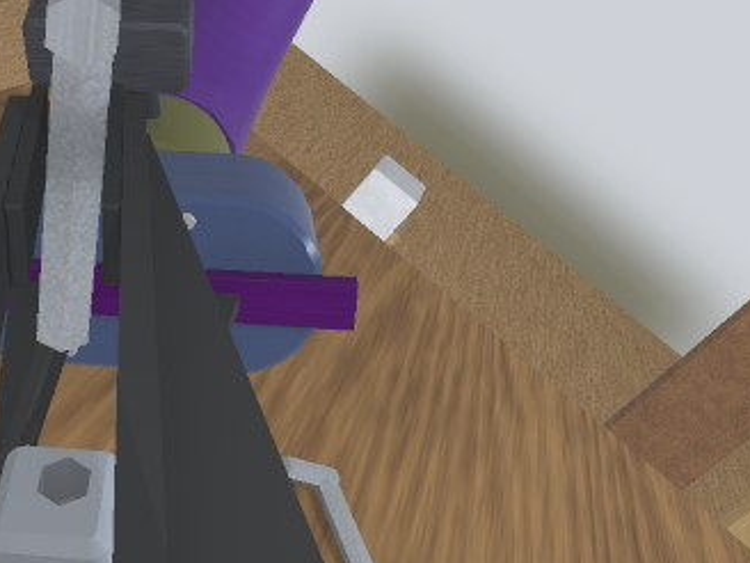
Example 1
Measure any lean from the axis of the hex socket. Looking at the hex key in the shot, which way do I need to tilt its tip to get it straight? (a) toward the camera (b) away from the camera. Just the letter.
b
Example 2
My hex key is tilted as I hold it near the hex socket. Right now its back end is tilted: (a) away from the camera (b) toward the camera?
a
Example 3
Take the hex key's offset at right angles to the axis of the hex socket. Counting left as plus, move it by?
1.7 mm
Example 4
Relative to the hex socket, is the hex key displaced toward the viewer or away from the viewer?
Away from the viewer
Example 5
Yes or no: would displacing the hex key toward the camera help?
Yes
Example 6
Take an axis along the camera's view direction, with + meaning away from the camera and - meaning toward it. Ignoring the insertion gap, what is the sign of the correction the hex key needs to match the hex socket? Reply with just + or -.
-
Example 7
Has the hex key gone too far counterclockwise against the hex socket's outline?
Yes
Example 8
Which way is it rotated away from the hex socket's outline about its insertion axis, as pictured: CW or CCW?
CCW
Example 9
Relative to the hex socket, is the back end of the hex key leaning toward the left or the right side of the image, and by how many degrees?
Toward the right side, 7 degrees
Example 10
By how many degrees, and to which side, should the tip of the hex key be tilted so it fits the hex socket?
7° to the right
